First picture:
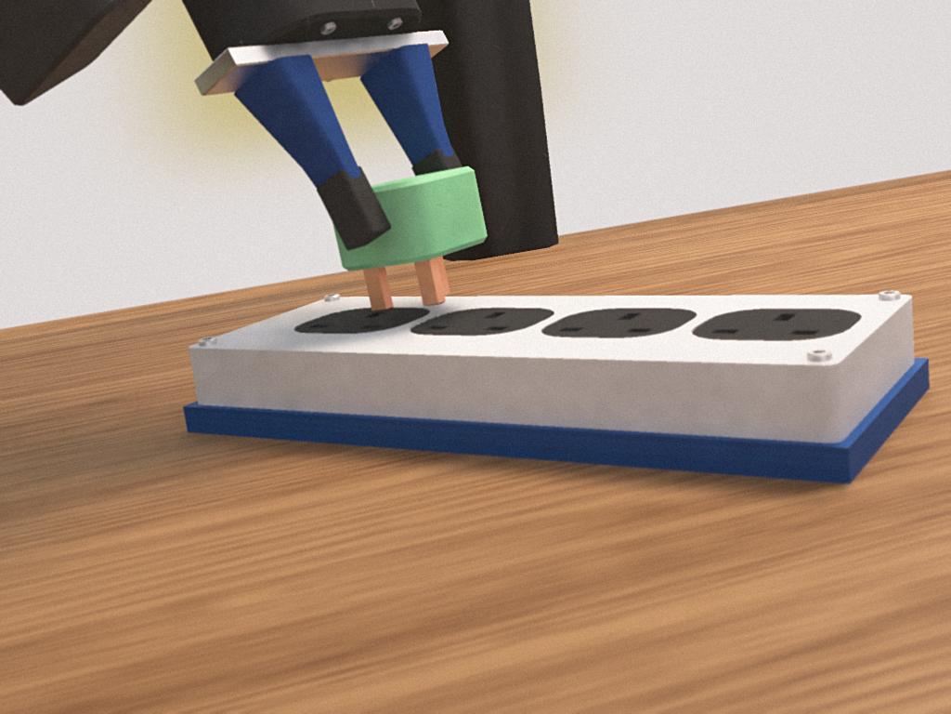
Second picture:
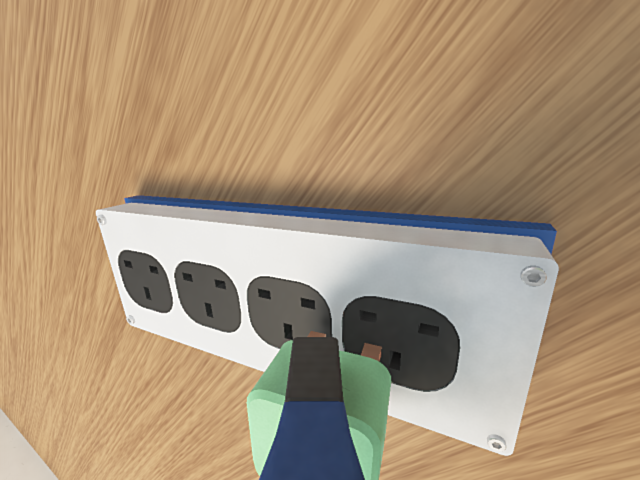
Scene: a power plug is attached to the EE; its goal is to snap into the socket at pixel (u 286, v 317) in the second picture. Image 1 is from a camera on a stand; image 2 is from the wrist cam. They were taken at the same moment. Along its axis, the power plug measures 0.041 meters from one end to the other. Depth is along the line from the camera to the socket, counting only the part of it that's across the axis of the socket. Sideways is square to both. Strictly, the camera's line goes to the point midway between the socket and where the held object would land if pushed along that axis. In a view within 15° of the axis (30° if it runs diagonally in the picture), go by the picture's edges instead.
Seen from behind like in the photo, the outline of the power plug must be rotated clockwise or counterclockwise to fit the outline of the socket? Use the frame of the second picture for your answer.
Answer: counterclockwise
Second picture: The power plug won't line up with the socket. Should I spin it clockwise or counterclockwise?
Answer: Spin it 2° counterclockwise.
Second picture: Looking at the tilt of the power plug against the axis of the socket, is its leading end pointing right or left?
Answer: Left
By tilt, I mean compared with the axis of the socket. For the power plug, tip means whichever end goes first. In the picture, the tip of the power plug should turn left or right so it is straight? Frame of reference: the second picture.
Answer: right
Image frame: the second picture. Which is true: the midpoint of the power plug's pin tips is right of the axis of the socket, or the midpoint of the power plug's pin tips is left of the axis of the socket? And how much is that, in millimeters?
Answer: Right, 30.0 mm
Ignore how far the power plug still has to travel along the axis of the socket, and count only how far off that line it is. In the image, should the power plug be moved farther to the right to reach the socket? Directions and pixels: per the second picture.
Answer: No
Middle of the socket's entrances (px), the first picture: (481, 321)
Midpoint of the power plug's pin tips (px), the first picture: (425, 300)
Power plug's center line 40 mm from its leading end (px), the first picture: (400, 182)
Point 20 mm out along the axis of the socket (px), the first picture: (474, 258)
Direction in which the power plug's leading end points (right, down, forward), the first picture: [0.20, 0.97, 0.17]
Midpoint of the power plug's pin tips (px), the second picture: (344, 361)
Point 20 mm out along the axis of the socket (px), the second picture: (260, 345)
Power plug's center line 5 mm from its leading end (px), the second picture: (341, 369)
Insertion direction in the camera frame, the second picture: [0.42, -0.31, 0.85]
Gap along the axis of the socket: 4.1 mm
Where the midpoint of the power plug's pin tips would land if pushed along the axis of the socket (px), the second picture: (347, 354)
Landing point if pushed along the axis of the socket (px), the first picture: (427, 312)
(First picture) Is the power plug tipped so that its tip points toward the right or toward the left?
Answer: Its tip points toward the right.
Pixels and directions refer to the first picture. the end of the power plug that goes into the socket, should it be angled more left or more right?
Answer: left
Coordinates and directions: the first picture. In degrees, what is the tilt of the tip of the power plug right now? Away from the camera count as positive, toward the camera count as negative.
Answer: -3°
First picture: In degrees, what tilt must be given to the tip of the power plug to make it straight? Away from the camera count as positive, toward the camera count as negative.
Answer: +3°
